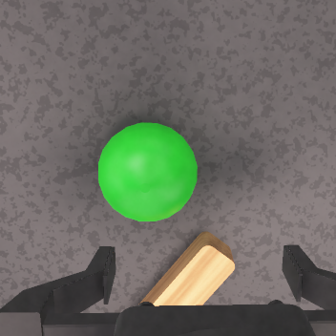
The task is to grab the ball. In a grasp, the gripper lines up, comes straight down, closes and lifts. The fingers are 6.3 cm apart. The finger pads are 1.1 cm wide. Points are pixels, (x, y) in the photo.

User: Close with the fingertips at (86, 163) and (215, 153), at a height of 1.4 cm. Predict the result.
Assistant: It's held firmly, and lifts cleanly.
